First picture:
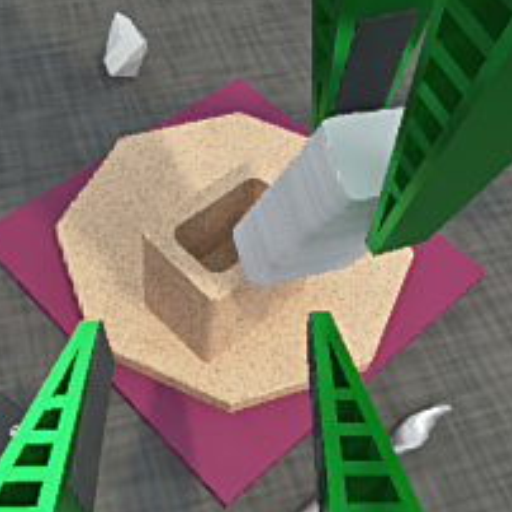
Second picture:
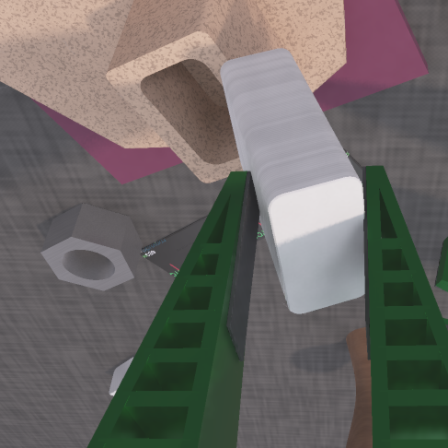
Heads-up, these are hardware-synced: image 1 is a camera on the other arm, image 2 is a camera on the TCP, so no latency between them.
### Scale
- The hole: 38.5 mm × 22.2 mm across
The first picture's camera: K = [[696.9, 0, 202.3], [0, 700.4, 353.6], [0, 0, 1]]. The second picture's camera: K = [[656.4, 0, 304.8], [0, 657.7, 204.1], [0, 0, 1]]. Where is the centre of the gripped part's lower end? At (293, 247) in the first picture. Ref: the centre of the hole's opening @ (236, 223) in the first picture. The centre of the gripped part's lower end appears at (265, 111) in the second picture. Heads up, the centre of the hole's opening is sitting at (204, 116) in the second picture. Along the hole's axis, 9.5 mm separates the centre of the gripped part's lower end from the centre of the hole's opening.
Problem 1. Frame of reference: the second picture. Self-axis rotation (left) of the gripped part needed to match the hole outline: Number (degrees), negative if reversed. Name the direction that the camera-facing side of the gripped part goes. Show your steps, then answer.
Across its leading end, its midline runs from (230, 120) to (298, 103)
Matched to the hole, that would run from (235, 130) to (294, 92)
So it's rolled about 22° right
So: 22
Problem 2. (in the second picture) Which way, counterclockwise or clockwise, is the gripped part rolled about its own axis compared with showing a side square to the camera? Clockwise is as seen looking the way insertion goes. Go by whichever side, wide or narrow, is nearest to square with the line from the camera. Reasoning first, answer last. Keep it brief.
Across its leading end, its midline runs from (230, 120) to (298, 103)
Square to the camera, that would run from (232, 125) to (297, 98)
So it's rolled about 10° clockwise
So: Clockwise
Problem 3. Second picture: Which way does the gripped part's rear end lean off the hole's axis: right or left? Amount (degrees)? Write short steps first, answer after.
Leading end at (265, 111)
50 mm back along its center line: (315, 231)
If it were straight, that would be at (246, 262)
The difference has a component of 59.1 px right
At about 4.55 px/mm, that's 59.1 / 4.55 = 13.0 mm
Its rear end leans asin(13.0 / 50) = 15° that way, so its leading end points left
So: 15 deg right
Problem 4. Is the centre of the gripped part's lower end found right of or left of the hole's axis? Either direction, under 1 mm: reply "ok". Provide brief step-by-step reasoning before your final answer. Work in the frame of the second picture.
Leading end at (265, 111), hole at (204, 116)
Gap along the axis ≈ 9.5 mm
Pushed straight in, it lands at (267, 89)
Its miss has a component of 58.2 px right
Scale that way ≈ 3.51 px/mm
Offset = 58.2 / 3.51 = 16.6 mm
So: Right
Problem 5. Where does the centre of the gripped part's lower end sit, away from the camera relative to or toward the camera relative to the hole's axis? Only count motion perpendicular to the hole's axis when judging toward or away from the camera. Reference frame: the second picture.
Toward
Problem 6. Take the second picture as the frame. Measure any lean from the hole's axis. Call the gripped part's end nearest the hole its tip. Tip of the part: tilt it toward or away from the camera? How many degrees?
Toward, 13°
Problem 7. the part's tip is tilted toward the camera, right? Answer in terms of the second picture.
no
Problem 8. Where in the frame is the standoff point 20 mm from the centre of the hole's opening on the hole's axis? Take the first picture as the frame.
(243, 178)
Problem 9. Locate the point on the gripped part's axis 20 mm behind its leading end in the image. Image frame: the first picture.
(325, 218)
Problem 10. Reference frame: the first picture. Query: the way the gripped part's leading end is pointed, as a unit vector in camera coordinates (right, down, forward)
[-0.29, 0.23, 0.93]
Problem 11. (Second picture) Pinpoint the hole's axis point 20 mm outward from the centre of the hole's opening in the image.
(193, 165)
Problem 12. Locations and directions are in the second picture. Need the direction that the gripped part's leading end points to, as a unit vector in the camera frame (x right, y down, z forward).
[-0.26, -0.62, 0.74]
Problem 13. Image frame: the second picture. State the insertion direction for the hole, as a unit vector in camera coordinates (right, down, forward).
[0.04, -0.76, 0.65]
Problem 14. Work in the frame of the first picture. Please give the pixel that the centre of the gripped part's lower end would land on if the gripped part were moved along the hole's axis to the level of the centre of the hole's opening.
(288, 266)
